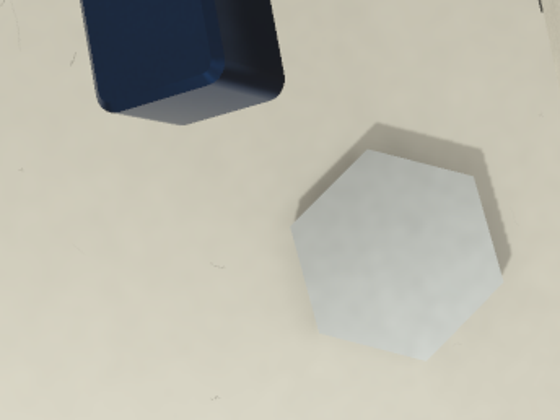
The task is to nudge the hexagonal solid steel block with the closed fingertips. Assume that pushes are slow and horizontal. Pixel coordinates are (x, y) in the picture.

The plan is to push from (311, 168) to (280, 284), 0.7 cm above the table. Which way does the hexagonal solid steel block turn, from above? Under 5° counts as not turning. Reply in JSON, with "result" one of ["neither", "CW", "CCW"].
{"result": "CCW"}
